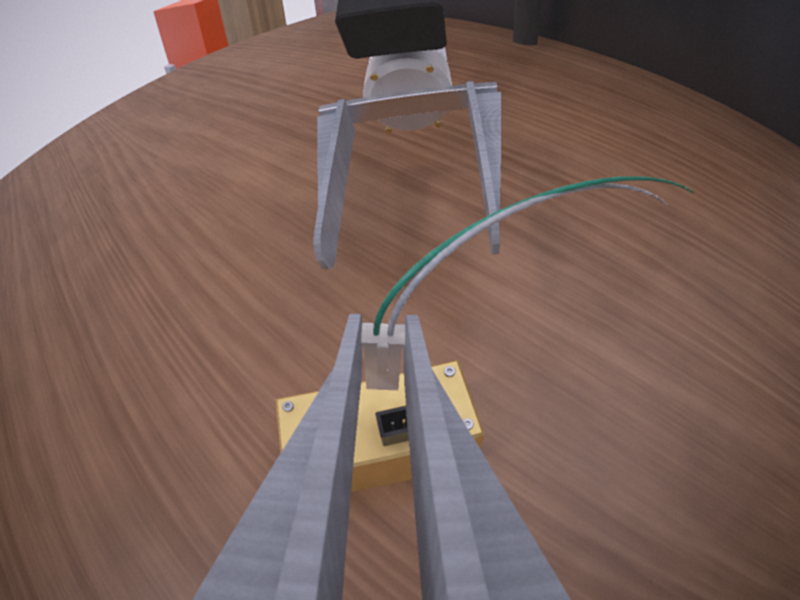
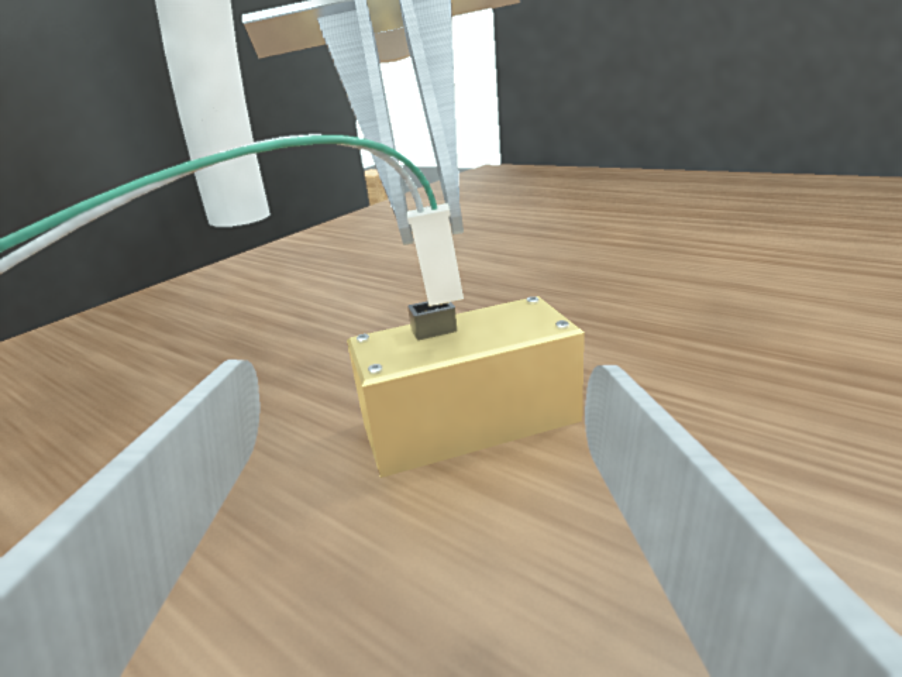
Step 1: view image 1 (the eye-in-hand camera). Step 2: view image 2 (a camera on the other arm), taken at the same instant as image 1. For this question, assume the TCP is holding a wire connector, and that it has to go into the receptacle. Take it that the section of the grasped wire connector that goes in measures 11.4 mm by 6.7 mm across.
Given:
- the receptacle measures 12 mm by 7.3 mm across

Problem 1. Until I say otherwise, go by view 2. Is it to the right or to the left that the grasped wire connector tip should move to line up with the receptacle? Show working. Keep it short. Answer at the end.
Tip at (446, 298), receptacle at (431, 306)
Gap along the axis ≈ 7.2 mm
Pushed straight in, it lands at (448, 318)
Its miss has a component of 15.5 px to the right
Scale that way ≈ 2.9 px/mm
Offset = 15.5 / 2.9 = 5.3 mm
=> left
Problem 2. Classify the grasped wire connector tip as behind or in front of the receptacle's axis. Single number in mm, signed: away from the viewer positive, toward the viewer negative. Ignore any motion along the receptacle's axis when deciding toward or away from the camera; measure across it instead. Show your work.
View 2: tip at (446, 298), receptacle at (431, 306)
View 1: tip at (382, 382), receptacle at (398, 420)
Let g be the gap along the axis, d the offset away from view 2's camera, and s the offset to the right in view 2
s ≈ 5.4 mm
In view 2 it looks 1.8 mm out along the axis: 0.92 g + 0.4 d - 0.01 s = 1.8
In view 1 it looks 14.3 mm out along the axis: 0.38 g - 0.91 d + 0.14 s = 14.3
Solving: g = 7.2 mm, d = -11.9 mm
=> -11.9
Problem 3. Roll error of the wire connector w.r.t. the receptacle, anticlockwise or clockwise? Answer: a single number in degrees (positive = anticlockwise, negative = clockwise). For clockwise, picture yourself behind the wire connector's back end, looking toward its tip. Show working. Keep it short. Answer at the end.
Across its tip, its midline runs from (429, 302) to (463, 295)
Matched to the receptacle, that would run from (429, 303) to (462, 293)
So it's rolled about 14° clockwise
=> -14
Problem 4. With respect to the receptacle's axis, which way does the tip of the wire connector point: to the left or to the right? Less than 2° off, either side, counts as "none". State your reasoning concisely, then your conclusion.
Tip at (446, 298)
20 mm back along its center line: (434, 241)
If it were straight, that would be at (439, 240)
The difference has a component of 5.7 px to the left
At about 3.2 px/mm, that's 5.7 / 3.2 = 1.8 mm
Its back end leans asin(1.8 / 20) = 5° that way, so its tip points to the right
=> right
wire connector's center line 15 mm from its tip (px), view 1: (382, 359)
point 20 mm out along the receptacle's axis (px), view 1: (394, 396)
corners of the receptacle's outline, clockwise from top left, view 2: (412, 306), (444, 299), (450, 306), (417, 313)
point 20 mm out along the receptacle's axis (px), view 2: (424, 252)
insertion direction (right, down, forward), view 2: [0.10, 0.88, 0.46]
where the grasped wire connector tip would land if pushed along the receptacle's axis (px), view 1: (384, 391)
